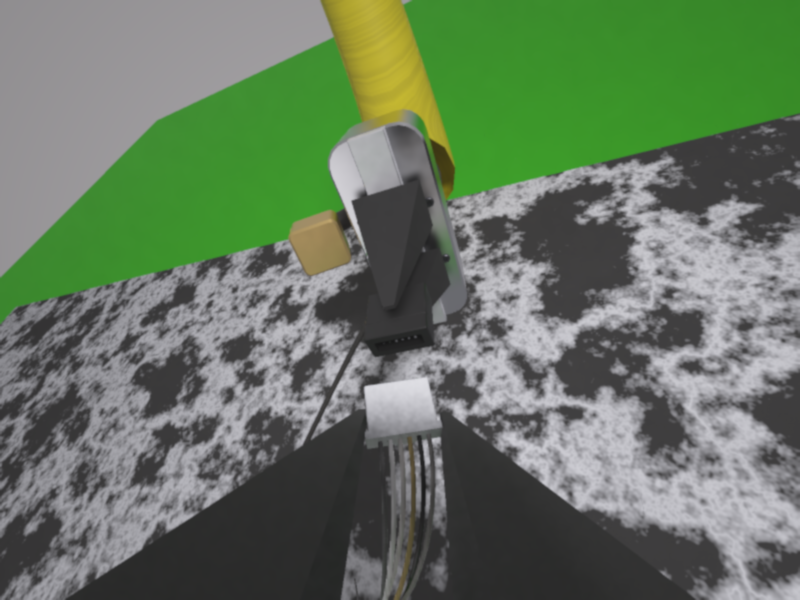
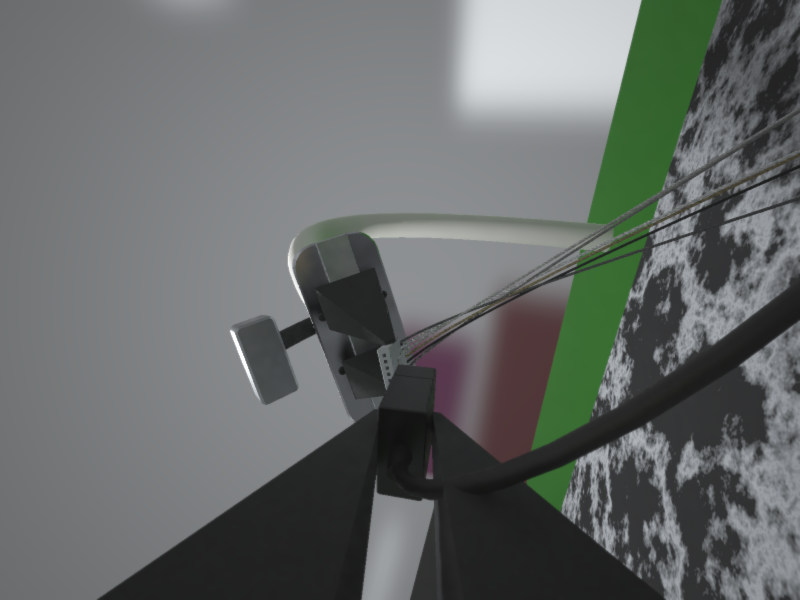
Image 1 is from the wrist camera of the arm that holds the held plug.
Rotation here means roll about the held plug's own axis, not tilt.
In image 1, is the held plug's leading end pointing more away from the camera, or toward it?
Away
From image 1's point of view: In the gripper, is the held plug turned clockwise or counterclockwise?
Counterclockwise
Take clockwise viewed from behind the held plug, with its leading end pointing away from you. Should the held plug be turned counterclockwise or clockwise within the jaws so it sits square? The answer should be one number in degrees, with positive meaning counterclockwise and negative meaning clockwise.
-3
